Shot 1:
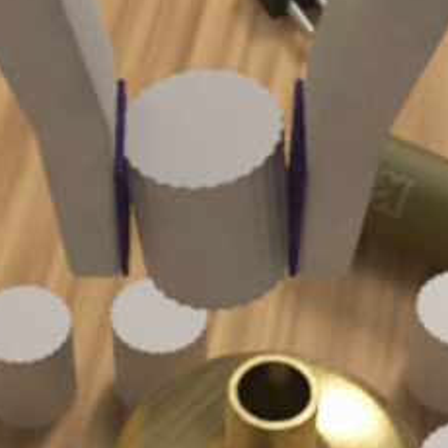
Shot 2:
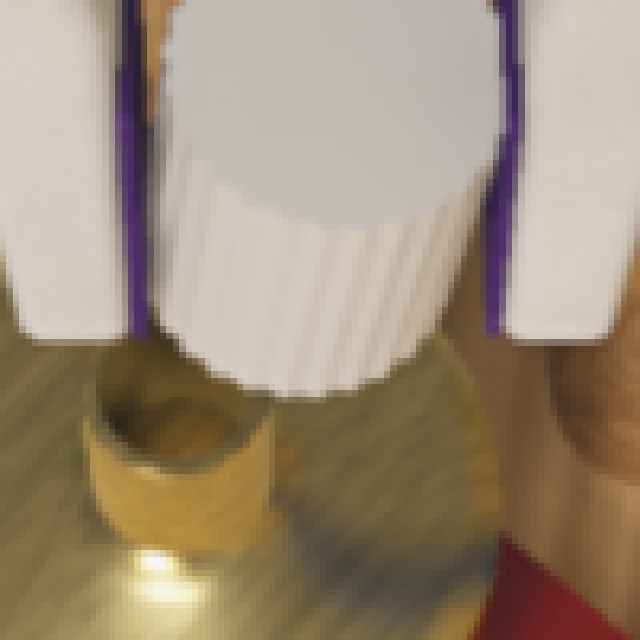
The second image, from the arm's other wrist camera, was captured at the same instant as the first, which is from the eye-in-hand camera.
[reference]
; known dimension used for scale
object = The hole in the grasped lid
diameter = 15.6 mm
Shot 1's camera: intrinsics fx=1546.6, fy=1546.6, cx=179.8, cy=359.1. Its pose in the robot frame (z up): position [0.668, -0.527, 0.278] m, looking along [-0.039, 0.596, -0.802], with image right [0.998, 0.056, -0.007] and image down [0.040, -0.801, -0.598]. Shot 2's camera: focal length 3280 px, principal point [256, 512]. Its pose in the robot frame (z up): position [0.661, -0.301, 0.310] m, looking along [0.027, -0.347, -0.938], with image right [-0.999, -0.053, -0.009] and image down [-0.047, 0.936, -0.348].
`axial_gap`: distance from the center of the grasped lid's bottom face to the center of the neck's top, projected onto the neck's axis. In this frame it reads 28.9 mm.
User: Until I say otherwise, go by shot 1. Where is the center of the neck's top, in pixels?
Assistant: [274, 391]
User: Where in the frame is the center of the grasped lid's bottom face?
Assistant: [218, 252]
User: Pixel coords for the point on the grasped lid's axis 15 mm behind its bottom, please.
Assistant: [207, 176]
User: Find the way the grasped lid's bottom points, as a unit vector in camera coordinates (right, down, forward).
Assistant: [0.11, 0.59, 0.80]
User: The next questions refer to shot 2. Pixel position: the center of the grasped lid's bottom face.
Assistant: [296, 250]
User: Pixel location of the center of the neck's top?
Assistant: [175, 386]
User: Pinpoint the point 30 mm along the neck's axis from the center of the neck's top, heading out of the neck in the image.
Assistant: [160, 208]
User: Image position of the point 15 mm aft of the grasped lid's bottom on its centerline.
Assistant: [322, 143]
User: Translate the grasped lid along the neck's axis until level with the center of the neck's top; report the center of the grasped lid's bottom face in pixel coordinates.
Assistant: [295, 418]
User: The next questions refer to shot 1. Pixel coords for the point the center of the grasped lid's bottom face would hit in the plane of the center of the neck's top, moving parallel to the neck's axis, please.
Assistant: [215, 377]
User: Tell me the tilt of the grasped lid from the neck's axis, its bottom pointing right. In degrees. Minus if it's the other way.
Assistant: +6
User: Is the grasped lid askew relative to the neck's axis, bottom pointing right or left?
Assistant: right
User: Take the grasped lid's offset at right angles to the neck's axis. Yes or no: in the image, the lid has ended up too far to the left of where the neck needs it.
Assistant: Yes
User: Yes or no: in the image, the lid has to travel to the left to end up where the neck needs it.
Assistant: No
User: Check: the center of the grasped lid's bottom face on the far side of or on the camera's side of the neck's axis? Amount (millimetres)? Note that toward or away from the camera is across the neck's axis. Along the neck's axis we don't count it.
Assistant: 2 mm to the far side
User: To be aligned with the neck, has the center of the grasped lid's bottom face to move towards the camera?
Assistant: yes
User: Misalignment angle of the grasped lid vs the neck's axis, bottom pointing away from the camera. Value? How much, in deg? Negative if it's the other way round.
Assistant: +1
